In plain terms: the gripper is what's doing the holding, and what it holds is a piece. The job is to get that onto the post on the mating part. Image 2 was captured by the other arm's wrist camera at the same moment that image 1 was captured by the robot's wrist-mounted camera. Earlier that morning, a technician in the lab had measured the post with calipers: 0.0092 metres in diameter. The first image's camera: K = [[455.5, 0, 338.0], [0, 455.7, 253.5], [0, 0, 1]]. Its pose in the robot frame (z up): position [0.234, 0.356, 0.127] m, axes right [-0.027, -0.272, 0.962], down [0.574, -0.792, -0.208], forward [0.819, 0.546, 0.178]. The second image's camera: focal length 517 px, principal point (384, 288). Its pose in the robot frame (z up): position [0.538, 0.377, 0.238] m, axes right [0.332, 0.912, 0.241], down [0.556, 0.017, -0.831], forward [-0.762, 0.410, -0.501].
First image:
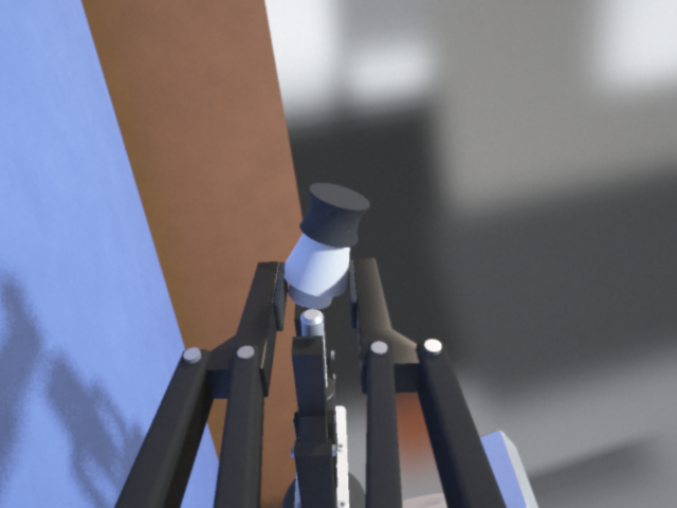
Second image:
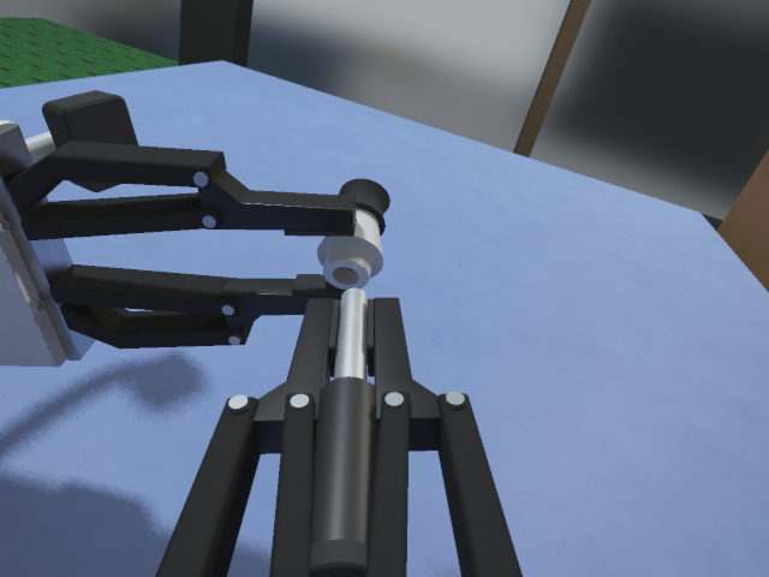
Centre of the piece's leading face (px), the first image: (309, 295)
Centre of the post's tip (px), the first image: (311, 314)
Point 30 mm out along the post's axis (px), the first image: (306, 255)
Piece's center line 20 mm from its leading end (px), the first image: (323, 251)
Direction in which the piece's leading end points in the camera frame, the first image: [-0.28, 0.86, 0.44]
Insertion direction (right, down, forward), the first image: [0.03, 0.80, 0.60]
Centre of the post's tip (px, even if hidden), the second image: (354, 296)
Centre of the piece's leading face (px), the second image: (345, 276)
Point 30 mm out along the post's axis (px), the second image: (356, 253)
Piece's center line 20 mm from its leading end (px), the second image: (355, 236)
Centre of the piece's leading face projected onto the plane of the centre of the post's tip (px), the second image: (344, 296)
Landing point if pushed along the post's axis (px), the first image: (311, 320)
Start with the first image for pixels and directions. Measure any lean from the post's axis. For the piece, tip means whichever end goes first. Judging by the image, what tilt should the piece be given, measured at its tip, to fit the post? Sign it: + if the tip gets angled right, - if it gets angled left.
18°
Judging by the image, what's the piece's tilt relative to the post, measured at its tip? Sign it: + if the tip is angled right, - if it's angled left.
-18°
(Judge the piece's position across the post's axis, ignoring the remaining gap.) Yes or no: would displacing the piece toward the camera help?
No
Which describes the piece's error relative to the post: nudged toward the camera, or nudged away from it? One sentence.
It's nudged toward the camera.
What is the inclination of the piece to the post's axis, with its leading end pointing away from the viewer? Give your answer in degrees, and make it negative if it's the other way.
-8
